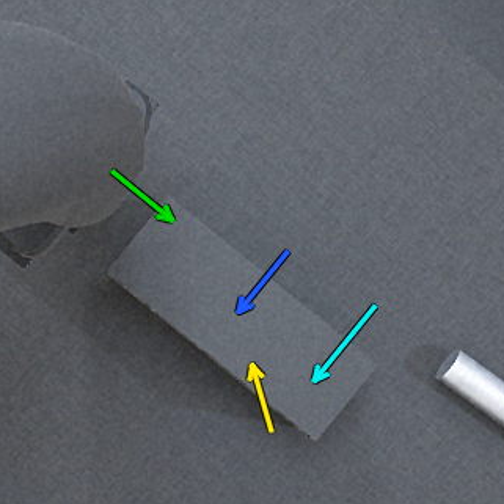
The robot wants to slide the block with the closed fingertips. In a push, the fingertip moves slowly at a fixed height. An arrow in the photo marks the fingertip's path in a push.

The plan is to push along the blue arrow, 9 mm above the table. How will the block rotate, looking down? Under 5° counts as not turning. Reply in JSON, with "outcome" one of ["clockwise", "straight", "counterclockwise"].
{"outcome": "straight"}

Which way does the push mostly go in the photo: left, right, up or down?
down

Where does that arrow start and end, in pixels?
From (287, 252) to (238, 311)
